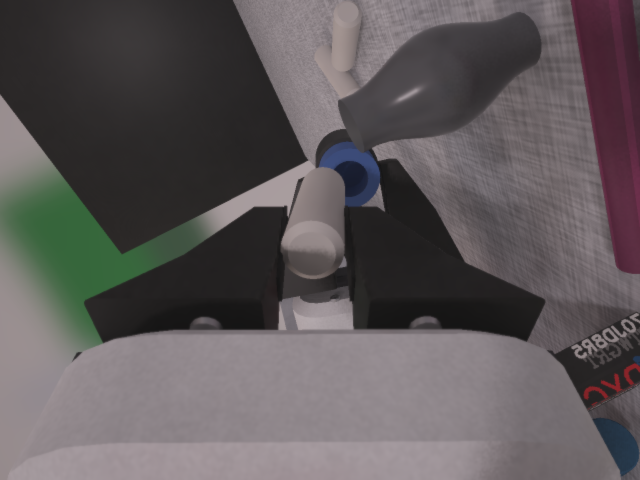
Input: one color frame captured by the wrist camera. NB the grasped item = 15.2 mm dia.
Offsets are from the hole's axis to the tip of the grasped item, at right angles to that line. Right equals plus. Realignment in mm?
10 mm
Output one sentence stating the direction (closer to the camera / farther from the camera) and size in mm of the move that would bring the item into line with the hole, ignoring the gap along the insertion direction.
Move it 6 mm farther from the camera.
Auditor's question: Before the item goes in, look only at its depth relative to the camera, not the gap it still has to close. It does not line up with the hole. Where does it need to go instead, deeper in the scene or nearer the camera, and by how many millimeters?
Deeper in the scene, 6 mm
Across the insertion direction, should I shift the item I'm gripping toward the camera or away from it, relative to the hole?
I should shift it away from the camera.
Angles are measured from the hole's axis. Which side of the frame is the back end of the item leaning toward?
Left
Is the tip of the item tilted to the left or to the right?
The tip is tilted to the right.
